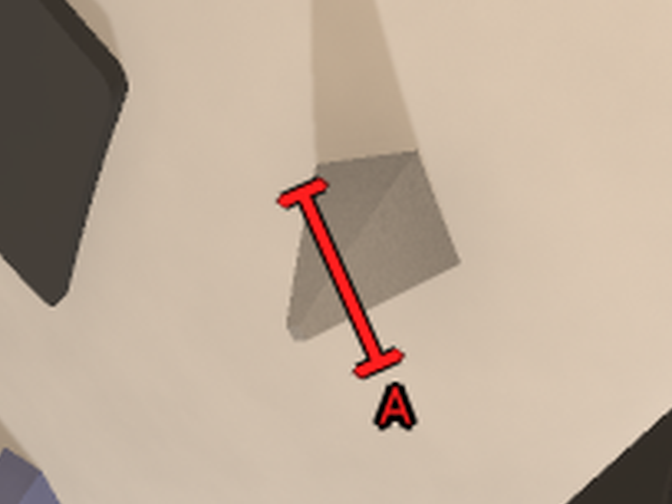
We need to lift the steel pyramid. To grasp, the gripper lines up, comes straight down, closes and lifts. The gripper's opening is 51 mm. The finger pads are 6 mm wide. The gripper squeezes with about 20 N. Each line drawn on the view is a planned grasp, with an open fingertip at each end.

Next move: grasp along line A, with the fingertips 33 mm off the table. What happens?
It's held firmly, and lifts cleanly.
